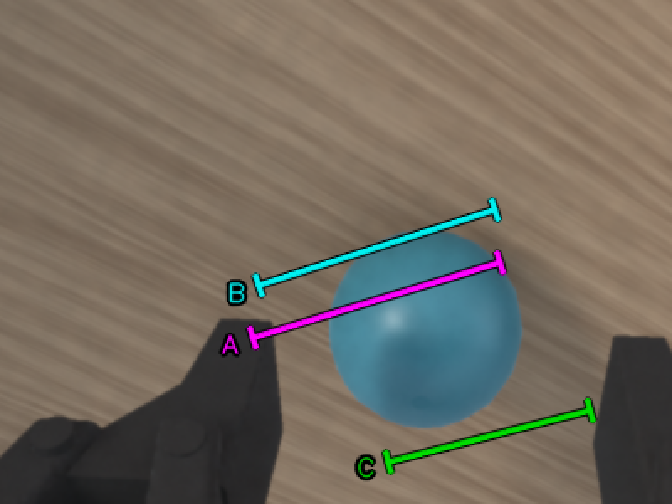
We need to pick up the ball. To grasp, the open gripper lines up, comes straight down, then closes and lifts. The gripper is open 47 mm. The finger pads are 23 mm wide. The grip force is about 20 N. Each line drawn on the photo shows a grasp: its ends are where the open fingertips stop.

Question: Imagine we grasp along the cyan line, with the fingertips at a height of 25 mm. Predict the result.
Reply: It slips out as the fingers close.
